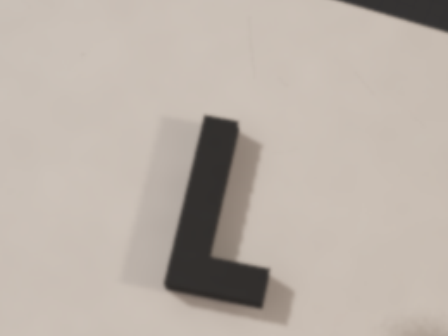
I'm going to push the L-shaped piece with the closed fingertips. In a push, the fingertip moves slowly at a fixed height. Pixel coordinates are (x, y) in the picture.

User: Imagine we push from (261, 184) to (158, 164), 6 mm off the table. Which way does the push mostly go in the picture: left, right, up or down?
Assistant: left

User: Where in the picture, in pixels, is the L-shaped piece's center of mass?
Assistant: (210, 224)

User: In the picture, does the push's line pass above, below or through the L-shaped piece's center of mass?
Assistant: Above it

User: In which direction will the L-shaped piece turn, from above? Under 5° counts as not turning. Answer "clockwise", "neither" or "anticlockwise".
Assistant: anticlockwise
